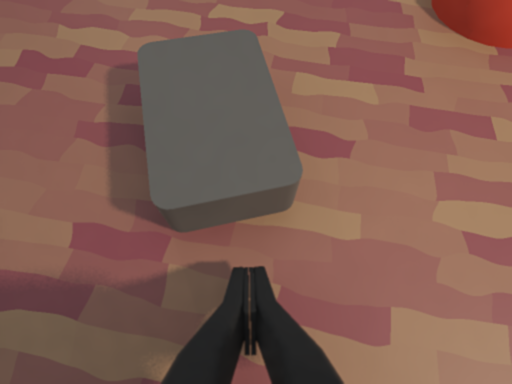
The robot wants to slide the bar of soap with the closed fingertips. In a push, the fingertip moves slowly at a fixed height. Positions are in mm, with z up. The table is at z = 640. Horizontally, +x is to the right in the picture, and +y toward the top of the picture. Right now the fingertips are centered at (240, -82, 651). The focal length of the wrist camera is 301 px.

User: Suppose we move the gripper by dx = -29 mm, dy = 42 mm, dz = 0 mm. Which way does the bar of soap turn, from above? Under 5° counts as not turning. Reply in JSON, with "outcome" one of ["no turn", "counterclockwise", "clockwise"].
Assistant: {"outcome": "clockwise"}

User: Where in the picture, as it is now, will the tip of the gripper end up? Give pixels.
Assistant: (181, 179)

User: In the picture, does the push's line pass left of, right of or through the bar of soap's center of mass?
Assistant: Left of it

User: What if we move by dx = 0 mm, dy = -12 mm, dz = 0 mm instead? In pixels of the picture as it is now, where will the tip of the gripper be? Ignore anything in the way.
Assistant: (248, 320)

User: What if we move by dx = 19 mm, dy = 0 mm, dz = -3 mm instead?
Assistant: (301, 285)
